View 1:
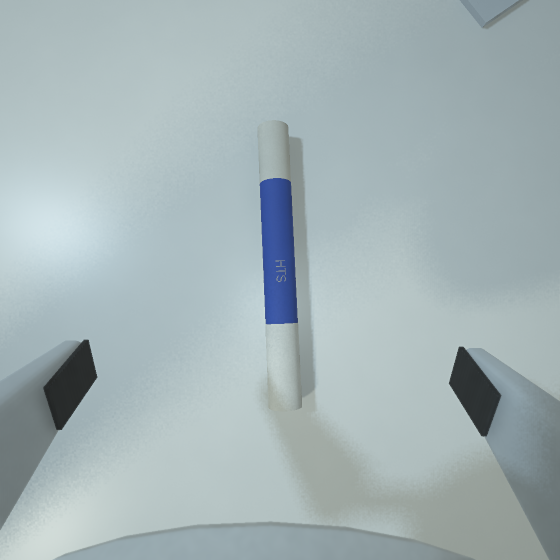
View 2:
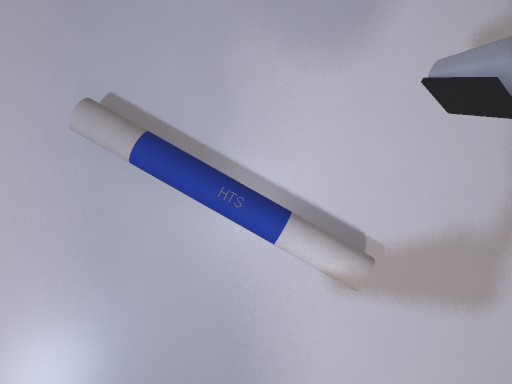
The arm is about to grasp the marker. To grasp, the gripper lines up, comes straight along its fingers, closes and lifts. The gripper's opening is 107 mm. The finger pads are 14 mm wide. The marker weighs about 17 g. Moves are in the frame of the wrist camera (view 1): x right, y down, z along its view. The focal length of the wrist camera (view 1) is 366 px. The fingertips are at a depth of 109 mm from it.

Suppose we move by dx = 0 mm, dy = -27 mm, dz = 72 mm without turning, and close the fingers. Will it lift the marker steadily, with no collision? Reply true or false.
true

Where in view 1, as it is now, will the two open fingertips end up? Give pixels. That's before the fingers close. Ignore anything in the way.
[167, 272] and [384, 276]
